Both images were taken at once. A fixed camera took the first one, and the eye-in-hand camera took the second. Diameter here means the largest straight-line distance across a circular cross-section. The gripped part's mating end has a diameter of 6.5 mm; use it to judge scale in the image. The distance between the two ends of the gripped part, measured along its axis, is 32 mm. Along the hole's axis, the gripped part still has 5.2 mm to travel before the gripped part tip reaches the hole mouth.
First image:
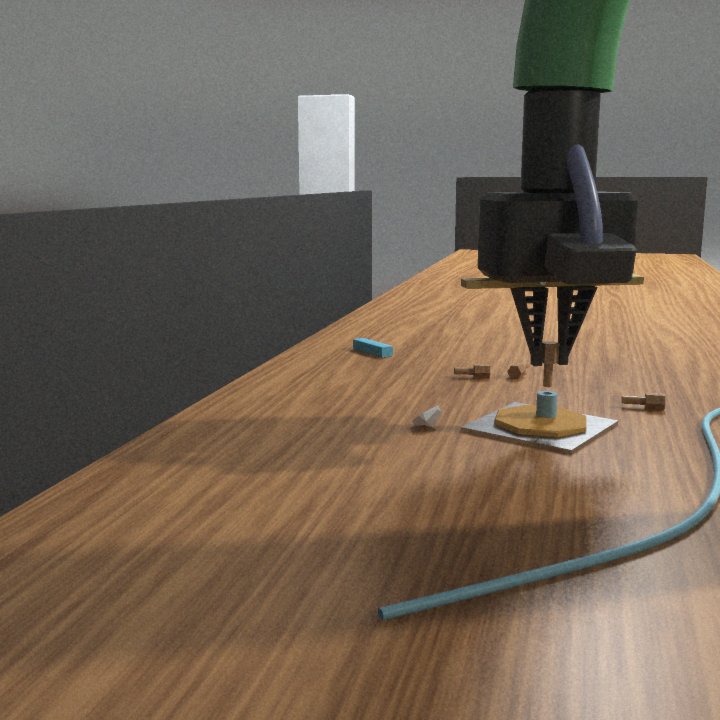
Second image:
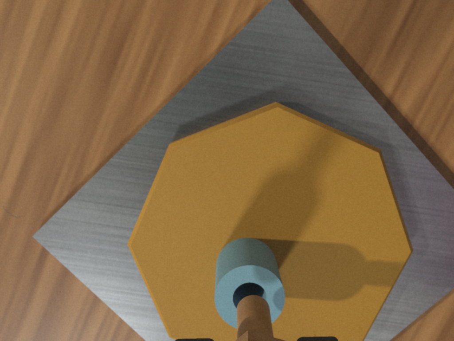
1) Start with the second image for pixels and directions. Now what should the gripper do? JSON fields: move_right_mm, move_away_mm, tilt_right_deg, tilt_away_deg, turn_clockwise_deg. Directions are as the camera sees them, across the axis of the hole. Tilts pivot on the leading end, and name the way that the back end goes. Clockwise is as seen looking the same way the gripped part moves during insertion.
{"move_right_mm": -0.4, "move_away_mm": 0.5, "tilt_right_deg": 1, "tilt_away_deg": -2, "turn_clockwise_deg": 0}
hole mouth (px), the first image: [547, 393]
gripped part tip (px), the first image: [547, 386]
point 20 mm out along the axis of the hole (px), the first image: [548, 366]
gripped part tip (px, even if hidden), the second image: [253, 308]
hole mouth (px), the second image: [249, 298]
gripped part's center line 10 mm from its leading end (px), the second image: [255, 338]
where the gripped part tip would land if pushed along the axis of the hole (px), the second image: [251, 296]
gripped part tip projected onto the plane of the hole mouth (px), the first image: [547, 393]
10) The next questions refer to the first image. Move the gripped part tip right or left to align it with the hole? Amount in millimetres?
0 mm
